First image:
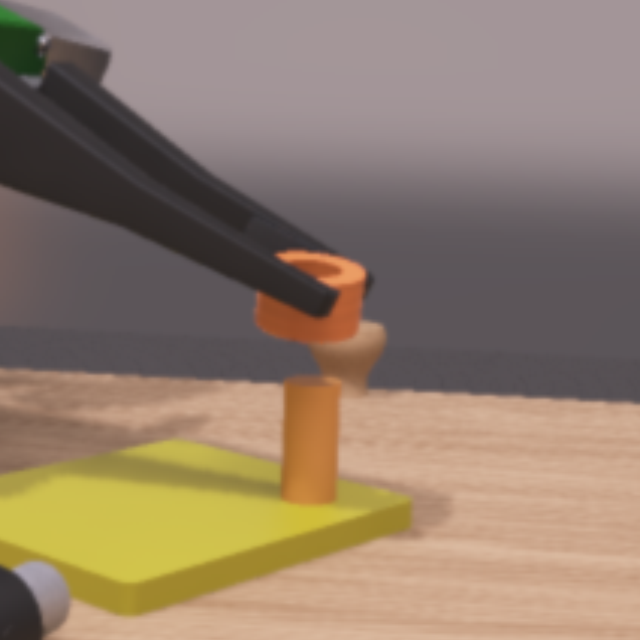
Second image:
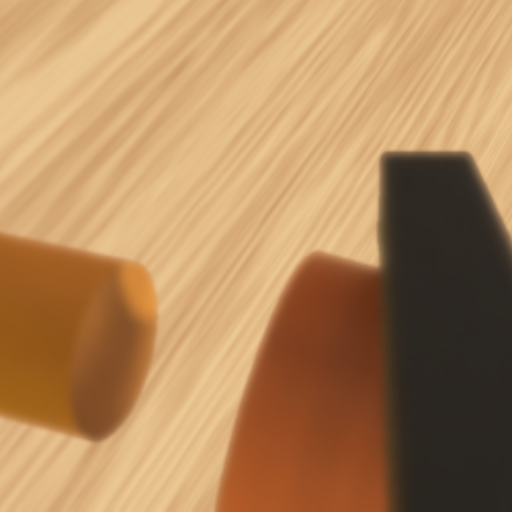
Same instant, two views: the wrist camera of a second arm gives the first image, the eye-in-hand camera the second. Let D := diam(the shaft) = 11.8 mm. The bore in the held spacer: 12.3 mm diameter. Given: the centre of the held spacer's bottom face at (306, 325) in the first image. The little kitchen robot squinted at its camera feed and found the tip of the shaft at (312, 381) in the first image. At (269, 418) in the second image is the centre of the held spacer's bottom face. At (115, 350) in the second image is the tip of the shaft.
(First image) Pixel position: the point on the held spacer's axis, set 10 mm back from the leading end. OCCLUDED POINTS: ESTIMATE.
(311, 279)

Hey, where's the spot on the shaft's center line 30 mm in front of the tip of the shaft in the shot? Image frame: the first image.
(317, 238)

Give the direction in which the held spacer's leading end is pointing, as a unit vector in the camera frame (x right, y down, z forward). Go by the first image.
[-0.11, 0.97, 0.22]

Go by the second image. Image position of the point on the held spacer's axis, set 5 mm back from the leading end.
(344, 441)

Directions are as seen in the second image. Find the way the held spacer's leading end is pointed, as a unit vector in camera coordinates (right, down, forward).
[-0.94, -0.22, 0.24]

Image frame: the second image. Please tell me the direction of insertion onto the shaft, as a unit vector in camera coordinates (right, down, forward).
[-0.91, -0.12, 0.40]

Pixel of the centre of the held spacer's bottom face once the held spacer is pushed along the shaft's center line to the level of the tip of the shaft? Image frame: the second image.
(105, 377)

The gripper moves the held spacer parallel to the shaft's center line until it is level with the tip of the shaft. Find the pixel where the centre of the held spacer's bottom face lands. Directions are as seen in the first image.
(304, 381)

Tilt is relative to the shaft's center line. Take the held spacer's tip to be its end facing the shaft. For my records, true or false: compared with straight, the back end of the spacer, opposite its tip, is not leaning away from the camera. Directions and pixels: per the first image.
True

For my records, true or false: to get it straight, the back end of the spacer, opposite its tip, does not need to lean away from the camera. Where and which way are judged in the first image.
False

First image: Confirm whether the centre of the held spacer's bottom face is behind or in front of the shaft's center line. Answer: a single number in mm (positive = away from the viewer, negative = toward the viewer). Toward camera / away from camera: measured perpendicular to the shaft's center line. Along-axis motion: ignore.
-0.8

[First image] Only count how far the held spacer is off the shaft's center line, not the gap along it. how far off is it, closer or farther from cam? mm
closer, 0.8 mm

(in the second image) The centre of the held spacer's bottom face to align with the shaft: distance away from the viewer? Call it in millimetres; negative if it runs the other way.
0.4

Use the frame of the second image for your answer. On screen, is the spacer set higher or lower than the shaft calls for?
lower

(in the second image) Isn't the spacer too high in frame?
No
